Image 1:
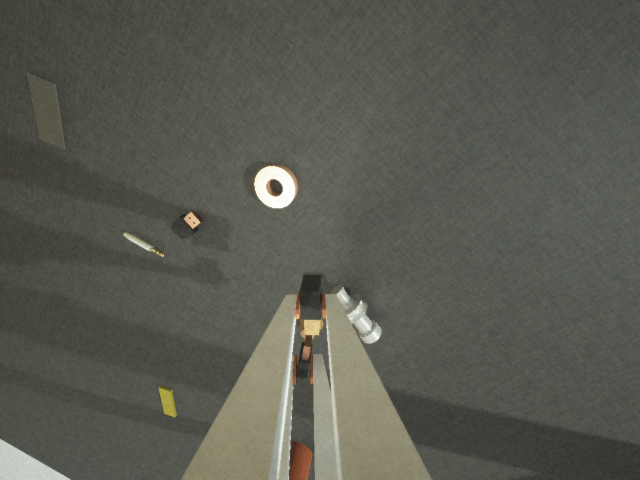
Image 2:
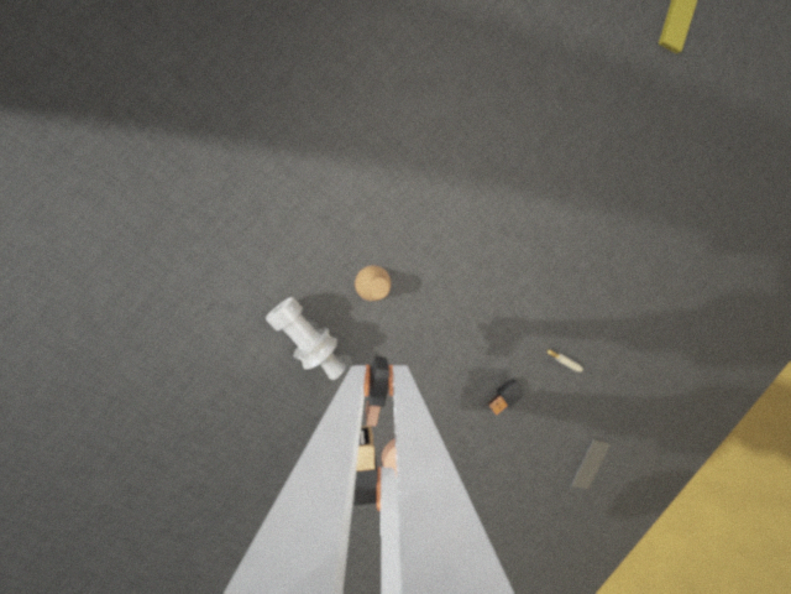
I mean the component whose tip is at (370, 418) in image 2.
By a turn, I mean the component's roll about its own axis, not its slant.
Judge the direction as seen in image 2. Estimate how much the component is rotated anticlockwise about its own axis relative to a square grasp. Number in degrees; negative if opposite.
7
